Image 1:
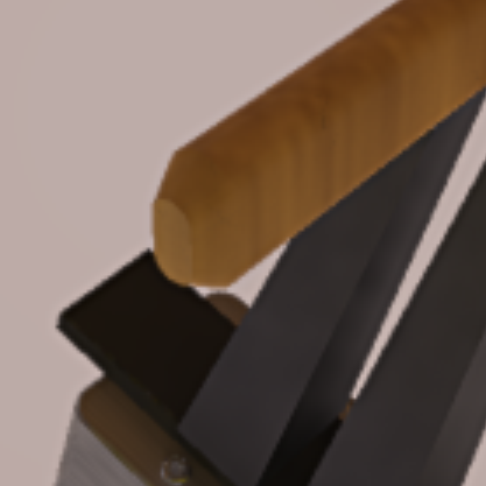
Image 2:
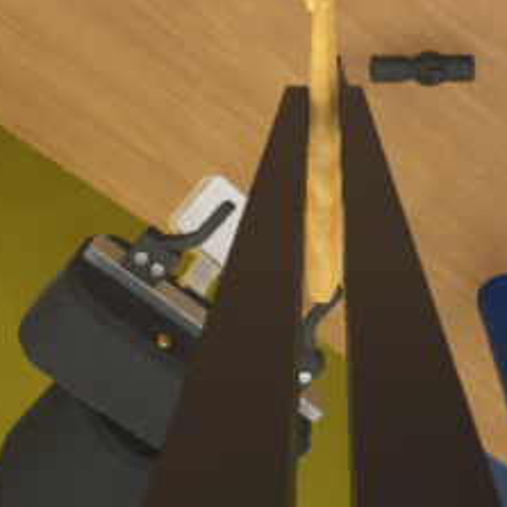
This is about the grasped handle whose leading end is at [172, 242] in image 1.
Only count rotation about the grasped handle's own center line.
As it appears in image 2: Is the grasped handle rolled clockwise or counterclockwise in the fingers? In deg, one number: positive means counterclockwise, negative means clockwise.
-17
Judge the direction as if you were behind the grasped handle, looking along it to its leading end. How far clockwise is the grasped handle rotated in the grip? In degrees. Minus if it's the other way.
17
